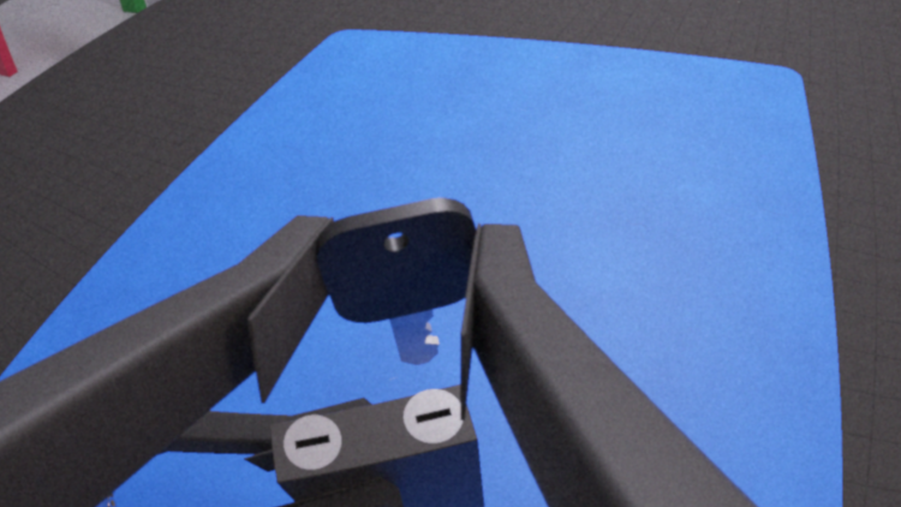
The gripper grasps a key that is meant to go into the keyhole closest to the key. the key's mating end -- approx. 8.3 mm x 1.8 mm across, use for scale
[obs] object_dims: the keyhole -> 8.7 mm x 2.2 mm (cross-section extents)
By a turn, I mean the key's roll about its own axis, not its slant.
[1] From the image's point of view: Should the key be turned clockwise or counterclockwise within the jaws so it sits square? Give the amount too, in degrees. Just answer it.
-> clockwise, 18°
